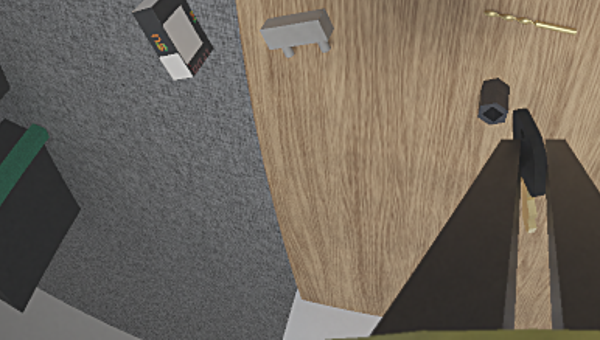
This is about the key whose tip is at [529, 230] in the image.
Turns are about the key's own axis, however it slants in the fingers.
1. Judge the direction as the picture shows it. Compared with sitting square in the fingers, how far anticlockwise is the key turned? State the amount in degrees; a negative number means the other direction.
17
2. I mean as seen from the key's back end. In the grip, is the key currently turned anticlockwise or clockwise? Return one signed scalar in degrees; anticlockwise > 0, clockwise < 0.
17
